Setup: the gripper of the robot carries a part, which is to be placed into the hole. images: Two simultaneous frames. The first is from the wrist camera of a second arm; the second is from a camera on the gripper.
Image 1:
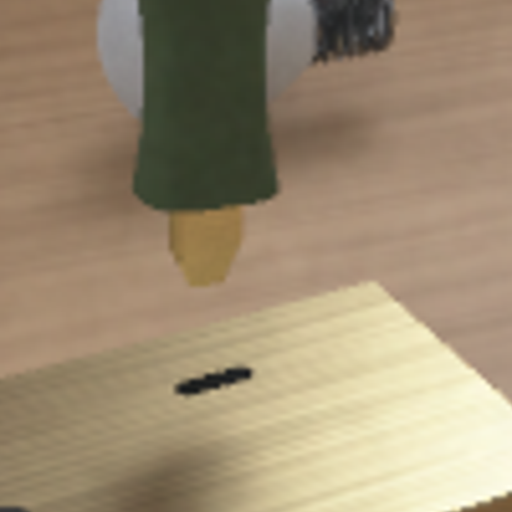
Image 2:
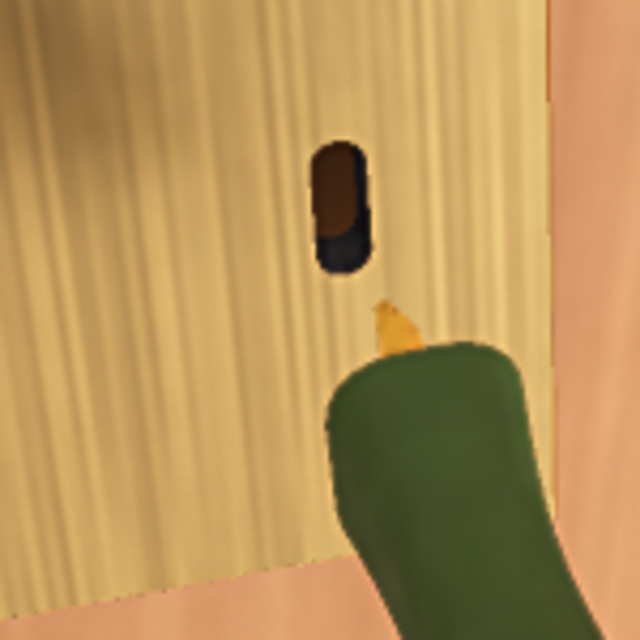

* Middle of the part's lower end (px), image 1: [206, 283]
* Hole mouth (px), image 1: [214, 380]
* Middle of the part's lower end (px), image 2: [385, 326]
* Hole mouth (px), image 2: [341, 209]
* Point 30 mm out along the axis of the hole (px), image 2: [451, 480]
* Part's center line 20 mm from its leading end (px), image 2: [463, 545]
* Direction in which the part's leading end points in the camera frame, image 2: [-0.32, -0.69, 0.65]
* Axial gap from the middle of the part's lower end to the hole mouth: 13.4 mm
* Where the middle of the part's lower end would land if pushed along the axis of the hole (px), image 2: [339, 213]
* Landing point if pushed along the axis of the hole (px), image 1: [217, 380]
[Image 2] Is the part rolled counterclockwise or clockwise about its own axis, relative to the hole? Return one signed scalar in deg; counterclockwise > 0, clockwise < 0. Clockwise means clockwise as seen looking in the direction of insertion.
3
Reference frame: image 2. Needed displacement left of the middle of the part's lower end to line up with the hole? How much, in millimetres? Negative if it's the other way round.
-0.2
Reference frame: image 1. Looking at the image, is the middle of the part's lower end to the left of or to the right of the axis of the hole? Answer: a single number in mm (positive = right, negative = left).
0.3
